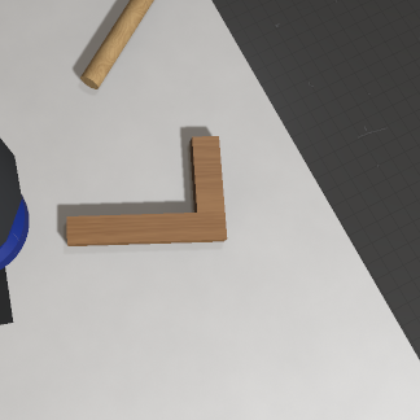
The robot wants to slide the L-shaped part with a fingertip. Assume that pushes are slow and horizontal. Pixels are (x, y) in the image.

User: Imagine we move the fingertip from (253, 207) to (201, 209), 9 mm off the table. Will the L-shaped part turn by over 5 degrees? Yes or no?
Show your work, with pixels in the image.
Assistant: In the image, it goes mostly left.
The center of mass is at (166, 211).
The push's line passes through the center of mass.
Pushing left, through the center of mass, slides it with almost no turn.
Answer: No
